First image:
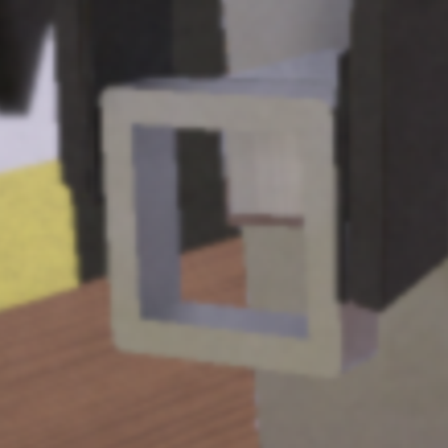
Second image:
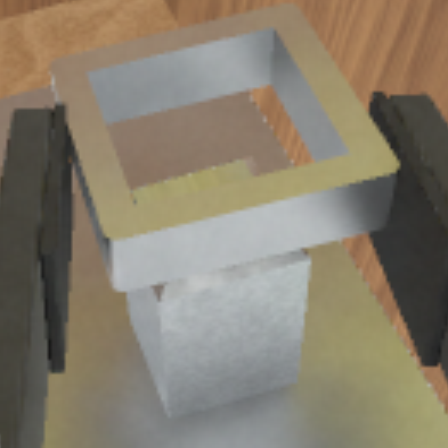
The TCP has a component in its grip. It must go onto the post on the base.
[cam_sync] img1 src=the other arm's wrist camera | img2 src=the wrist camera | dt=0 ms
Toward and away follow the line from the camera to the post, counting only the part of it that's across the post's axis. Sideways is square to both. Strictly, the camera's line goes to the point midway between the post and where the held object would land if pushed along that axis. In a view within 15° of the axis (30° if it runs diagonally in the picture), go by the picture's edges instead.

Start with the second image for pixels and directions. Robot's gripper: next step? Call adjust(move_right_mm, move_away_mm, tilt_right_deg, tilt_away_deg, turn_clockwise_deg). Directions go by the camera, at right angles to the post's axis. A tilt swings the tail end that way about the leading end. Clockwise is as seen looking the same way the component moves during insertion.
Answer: adjust(-0.5, -8.1, 0, 0, -3)
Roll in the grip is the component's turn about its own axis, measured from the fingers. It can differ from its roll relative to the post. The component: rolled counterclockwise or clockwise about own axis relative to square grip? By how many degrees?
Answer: 13° counterclockwise
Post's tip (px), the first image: (277, 155)
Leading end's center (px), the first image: (259, 213)
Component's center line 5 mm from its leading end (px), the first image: (238, 221)
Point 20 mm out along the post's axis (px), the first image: (190, 185)
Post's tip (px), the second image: (207, 214)
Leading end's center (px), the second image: (210, 166)
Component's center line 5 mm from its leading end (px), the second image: (210, 138)
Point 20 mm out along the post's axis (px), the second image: (204, 92)
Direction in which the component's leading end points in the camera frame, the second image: [0.14, 0.62, 0.77]
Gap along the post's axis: 0.05 cm
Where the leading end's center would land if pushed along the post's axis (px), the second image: (210, 169)
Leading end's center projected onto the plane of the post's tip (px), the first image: (261, 212)
